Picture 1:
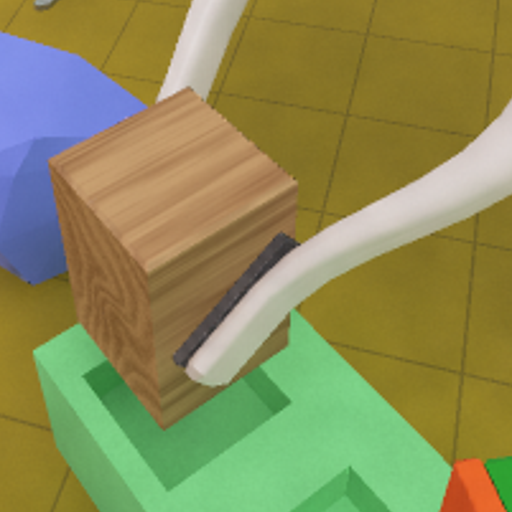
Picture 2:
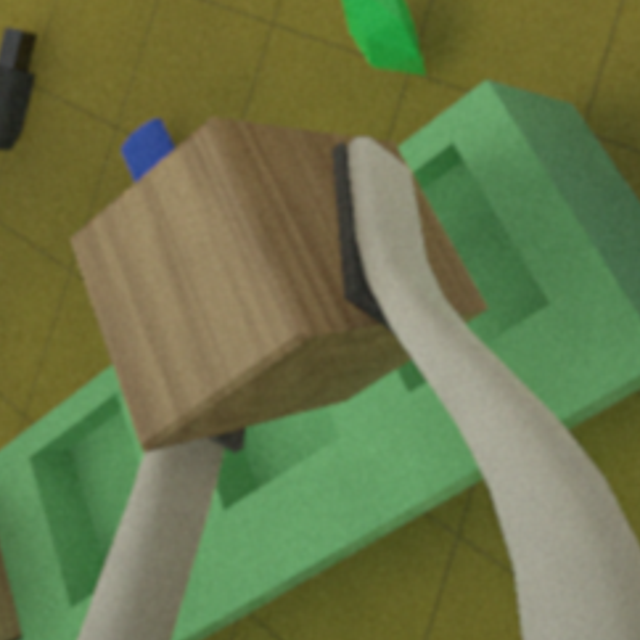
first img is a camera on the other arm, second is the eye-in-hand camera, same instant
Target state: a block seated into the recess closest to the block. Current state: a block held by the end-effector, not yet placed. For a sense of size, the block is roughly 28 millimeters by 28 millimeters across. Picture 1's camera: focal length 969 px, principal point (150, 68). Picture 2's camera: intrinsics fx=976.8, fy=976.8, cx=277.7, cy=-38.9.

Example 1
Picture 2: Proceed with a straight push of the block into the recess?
Yes. It's lined up and straight, so guide it straight in.

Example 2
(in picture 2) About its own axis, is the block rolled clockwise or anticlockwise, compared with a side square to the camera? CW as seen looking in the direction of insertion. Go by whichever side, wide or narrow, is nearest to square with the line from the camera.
anticlockwise

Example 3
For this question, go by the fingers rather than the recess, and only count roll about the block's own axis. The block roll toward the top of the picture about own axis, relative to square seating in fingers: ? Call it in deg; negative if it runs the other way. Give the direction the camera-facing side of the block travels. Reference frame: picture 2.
0
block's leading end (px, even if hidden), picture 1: (181, 335)
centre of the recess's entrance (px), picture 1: (185, 388)
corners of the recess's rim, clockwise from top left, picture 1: (81, 375), (199, 300), (292, 402), (167, 492)
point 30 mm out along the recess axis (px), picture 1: (178, 299)
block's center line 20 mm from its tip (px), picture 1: (176, 269)
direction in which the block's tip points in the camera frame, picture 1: [0.06, 0.75, 0.65]
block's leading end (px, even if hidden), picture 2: (374, 269)
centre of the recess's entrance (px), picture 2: (430, 266)
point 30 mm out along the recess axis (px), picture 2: (334, 272)
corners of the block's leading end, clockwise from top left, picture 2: (280, 238), (396, 149), (483, 306), (351, 393)
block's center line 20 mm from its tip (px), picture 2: (299, 274)
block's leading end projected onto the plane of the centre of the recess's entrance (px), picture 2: (430, 266)
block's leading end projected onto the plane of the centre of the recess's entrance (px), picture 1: (185, 388)
